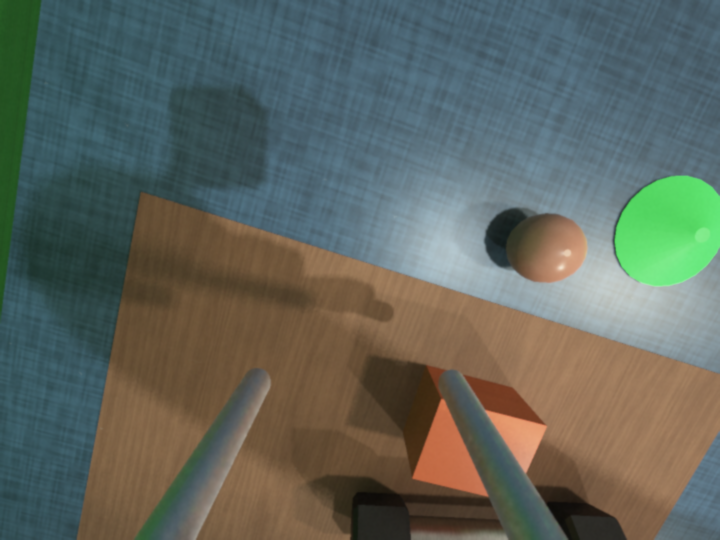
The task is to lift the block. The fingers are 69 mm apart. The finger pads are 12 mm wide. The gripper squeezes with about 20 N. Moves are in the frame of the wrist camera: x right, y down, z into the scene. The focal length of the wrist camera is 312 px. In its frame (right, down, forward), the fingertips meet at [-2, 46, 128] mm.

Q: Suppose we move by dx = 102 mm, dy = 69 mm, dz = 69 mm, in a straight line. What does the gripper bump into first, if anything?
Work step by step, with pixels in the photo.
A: Path of the gripper's tip: [354, 381] to [518, 451]
Height above the table: 67 mm to 13 mm
After 80 mm, a finger hits the block at [539, 438].
Answer: The block

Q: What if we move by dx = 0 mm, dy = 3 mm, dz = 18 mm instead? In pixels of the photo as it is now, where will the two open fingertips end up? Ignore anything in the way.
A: [281, 372] and [428, 374]

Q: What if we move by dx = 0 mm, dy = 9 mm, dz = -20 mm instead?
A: [254, 426] and [452, 427]
